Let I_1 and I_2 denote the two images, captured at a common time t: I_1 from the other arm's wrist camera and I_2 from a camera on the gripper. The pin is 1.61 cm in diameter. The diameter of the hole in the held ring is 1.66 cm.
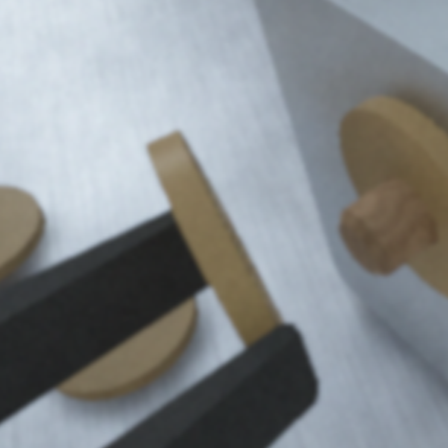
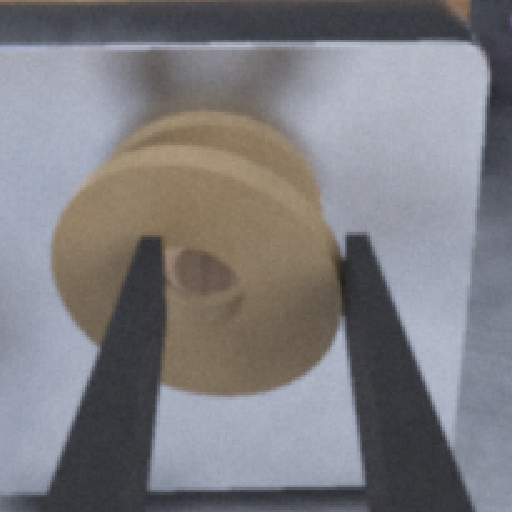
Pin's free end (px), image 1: (357, 249)
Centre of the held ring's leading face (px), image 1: (247, 256)
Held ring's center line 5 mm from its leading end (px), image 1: (219, 270)
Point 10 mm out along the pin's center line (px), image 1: (315, 278)
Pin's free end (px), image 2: (204, 269)
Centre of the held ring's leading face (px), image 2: (201, 265)
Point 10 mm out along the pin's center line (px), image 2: (202, 304)
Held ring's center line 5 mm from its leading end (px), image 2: (193, 286)
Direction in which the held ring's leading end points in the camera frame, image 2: [0.19, -0.45, 0.87]
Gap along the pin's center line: 20 mm
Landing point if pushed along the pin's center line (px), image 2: (206, 195)
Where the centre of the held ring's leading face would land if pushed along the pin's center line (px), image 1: (344, 192)
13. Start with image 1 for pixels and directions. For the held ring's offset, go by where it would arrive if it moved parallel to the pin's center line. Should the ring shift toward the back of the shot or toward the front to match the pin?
Toward the back
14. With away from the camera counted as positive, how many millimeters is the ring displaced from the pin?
-14 mm
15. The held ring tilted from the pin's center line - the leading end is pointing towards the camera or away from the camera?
Towards
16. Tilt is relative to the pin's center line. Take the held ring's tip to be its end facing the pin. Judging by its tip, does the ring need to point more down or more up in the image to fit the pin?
up
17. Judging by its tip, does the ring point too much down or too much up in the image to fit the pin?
down
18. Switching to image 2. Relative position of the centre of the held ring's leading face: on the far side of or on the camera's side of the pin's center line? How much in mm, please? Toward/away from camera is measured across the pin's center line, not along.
Camera's side, 17 mm
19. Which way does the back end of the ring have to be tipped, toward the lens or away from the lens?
Toward the lens
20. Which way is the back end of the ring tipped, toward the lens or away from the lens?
Away from the lens
